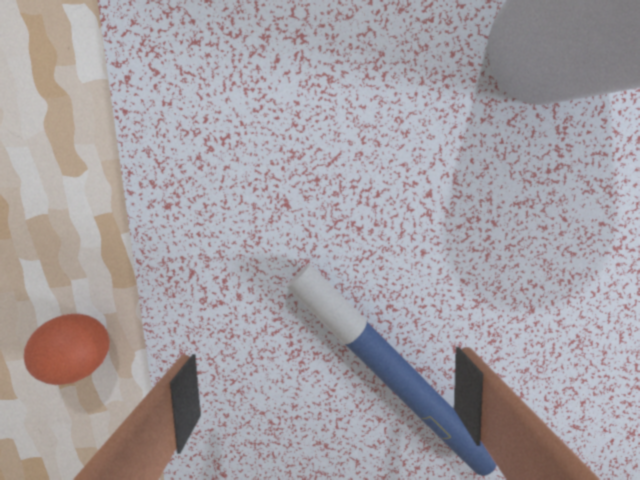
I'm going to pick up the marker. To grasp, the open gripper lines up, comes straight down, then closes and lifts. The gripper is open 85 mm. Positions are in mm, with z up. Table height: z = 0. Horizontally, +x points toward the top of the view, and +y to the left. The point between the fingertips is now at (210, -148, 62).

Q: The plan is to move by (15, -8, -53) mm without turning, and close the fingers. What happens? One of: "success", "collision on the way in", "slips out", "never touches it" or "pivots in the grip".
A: success
